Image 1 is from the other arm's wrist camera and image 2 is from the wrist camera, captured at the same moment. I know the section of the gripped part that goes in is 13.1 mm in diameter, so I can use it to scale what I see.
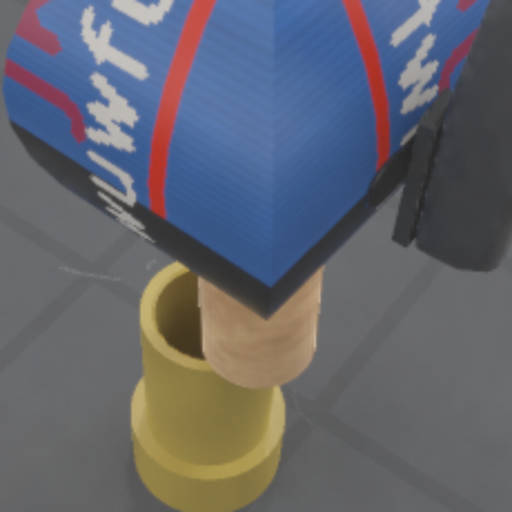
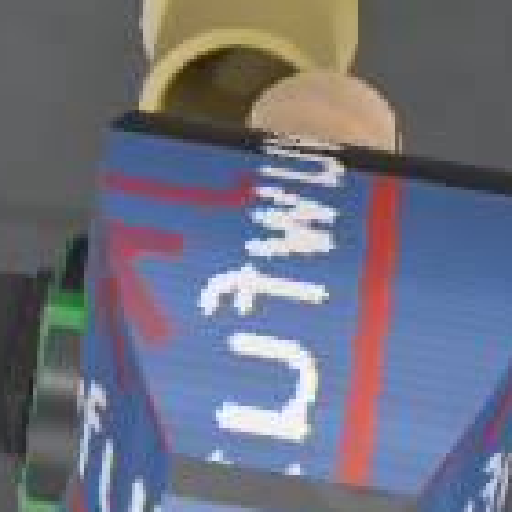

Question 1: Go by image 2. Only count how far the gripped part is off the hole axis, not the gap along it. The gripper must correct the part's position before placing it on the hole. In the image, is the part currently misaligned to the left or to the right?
To the right

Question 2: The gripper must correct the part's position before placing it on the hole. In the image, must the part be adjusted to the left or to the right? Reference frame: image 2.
To the left

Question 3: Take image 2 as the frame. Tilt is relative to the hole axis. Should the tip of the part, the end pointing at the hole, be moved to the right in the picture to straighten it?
No

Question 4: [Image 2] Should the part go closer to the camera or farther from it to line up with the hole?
Closer
